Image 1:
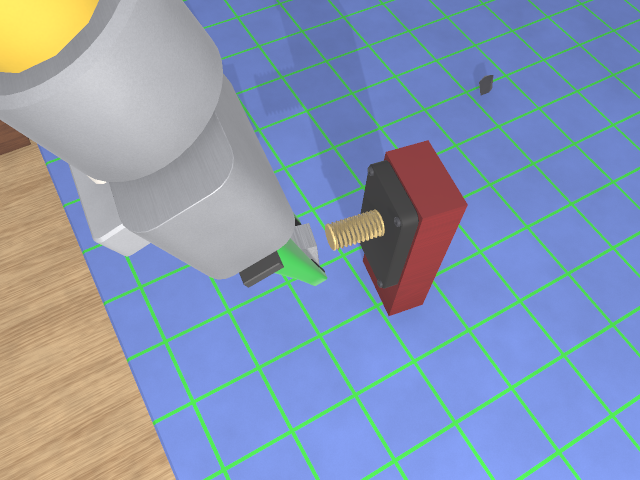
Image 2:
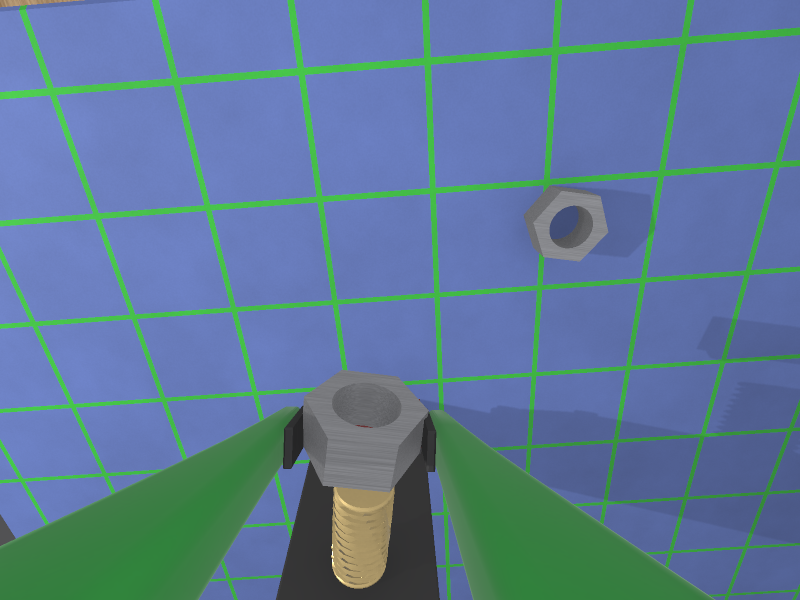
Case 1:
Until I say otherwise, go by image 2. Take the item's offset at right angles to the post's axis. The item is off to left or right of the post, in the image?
Left
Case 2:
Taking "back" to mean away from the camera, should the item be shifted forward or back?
forward
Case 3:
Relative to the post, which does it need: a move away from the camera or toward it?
toward
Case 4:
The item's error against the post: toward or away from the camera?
Away
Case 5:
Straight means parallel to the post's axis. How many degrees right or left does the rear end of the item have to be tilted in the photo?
4° left.
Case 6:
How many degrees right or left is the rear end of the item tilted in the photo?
4° right.
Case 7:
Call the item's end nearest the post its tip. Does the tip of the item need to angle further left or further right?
Further right
